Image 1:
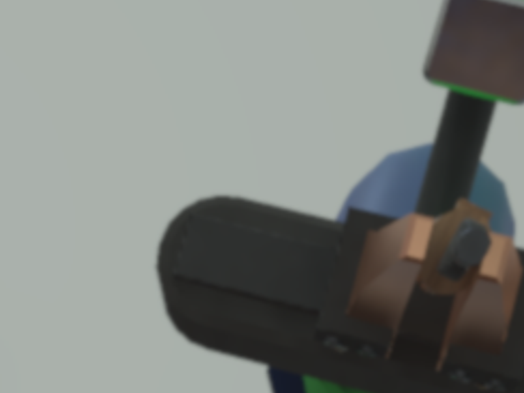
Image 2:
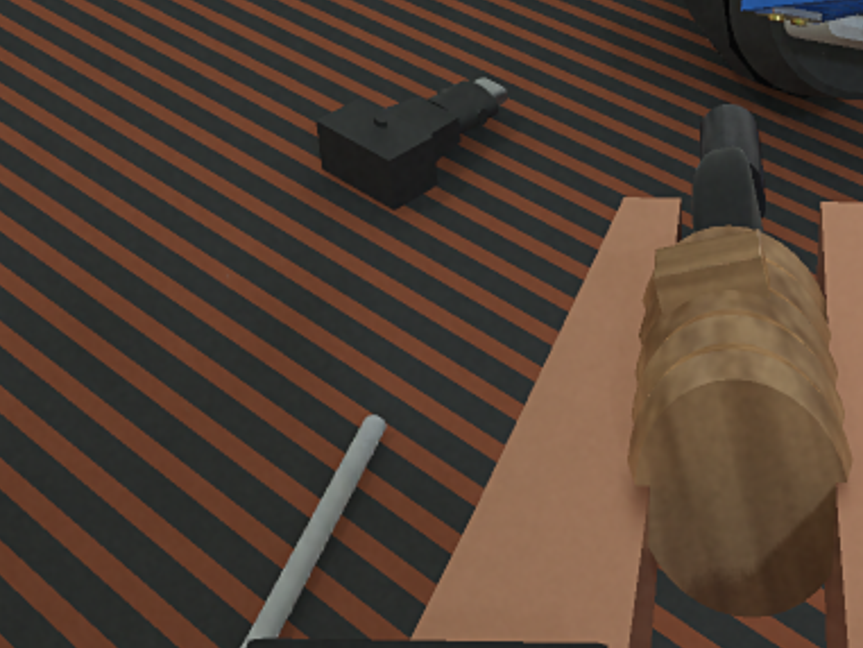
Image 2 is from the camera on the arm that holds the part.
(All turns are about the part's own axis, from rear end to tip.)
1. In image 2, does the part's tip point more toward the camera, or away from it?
Away
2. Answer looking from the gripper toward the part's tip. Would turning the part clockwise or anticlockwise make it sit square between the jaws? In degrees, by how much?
Clockwise, 12°
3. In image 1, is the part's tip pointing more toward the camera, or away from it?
Toward
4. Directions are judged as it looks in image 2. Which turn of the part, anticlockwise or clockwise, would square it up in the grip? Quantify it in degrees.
Clockwise, 12°
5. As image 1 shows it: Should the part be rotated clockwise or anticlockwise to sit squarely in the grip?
Anticlockwise
